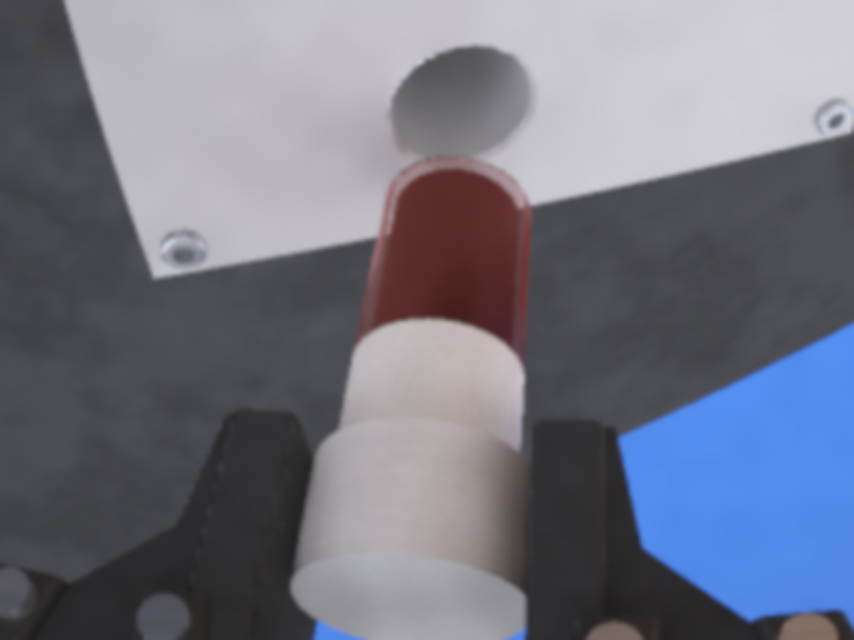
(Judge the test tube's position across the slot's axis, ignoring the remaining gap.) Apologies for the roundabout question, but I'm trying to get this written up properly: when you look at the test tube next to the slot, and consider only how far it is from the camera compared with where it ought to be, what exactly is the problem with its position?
It's too far from the camera

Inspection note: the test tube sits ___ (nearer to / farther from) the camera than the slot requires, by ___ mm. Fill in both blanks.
Farther from, 5.7 mm

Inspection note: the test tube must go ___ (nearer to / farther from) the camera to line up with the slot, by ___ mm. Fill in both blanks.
Nearer to, 5.7 mm

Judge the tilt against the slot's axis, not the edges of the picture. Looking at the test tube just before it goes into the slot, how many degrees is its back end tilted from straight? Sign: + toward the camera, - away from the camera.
+7°

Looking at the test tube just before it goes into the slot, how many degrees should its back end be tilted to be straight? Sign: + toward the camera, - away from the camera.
-7°

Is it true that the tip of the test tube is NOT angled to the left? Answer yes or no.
yes

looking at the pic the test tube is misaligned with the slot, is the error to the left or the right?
to the left

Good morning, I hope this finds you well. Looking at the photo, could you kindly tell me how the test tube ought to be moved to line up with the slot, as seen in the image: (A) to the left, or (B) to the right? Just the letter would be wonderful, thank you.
B
